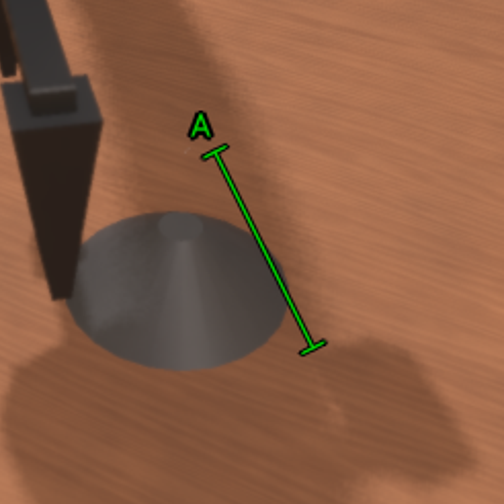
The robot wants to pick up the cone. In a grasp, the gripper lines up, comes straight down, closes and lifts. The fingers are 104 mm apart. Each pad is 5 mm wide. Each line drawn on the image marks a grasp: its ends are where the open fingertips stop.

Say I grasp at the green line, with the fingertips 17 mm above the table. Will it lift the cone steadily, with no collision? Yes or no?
No
